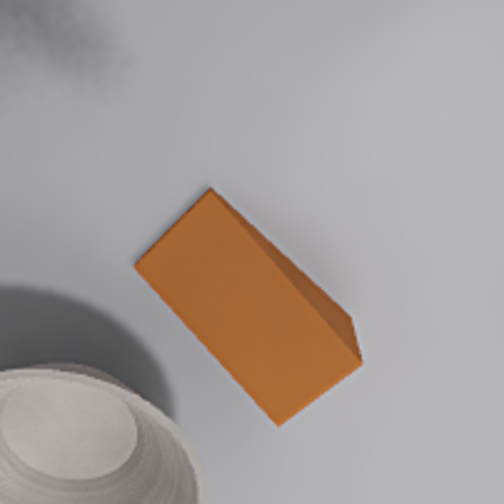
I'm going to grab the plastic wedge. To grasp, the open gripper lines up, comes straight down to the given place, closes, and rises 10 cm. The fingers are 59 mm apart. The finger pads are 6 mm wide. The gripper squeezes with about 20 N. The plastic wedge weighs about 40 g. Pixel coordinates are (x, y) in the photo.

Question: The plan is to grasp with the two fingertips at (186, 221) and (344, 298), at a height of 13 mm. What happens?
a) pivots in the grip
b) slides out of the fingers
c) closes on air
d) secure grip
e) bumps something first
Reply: b
